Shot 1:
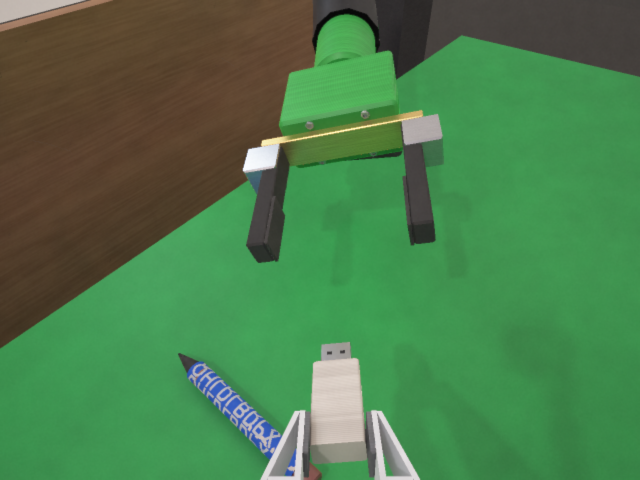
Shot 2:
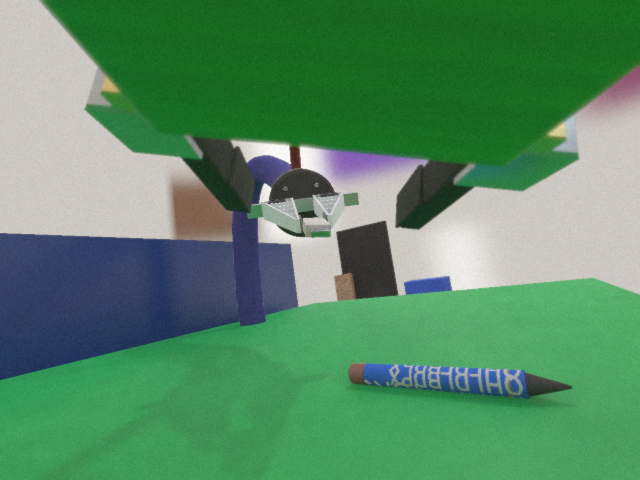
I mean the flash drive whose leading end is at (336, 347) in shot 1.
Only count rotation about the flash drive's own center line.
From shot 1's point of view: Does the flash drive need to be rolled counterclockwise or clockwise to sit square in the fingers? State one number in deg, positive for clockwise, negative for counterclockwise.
7
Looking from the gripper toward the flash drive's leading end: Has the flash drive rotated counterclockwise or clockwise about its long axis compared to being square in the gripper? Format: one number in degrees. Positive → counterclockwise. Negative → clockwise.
7
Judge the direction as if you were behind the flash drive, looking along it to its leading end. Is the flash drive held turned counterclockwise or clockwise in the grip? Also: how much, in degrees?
7 deg counterclockwise
